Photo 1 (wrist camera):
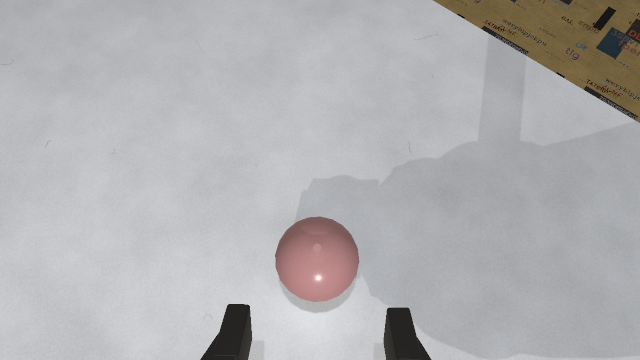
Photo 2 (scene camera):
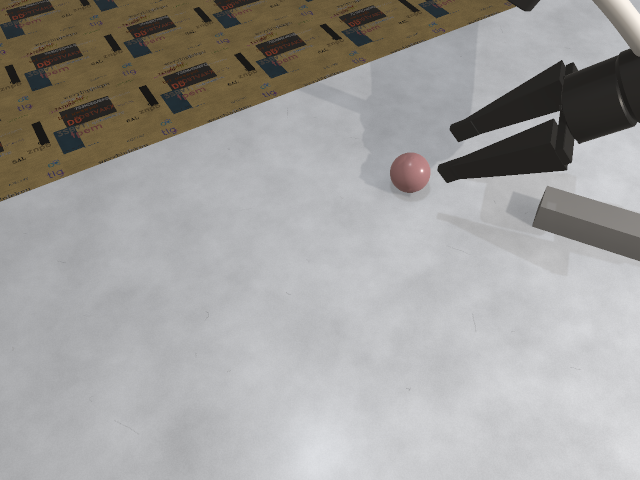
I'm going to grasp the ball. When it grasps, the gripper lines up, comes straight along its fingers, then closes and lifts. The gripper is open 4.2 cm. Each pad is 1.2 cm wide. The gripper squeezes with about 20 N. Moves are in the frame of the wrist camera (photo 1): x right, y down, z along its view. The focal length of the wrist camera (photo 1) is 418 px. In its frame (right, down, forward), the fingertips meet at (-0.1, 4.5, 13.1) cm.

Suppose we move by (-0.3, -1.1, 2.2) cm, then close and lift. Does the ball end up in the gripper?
No

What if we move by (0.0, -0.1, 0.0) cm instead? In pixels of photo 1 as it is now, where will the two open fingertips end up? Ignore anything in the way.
(251, 318) and (384, 321)

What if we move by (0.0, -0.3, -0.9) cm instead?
(246, 322) and (389, 325)

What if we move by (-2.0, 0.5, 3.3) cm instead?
(215, 306) and (322, 308)

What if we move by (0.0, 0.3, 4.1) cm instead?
(267, 296) and (369, 298)
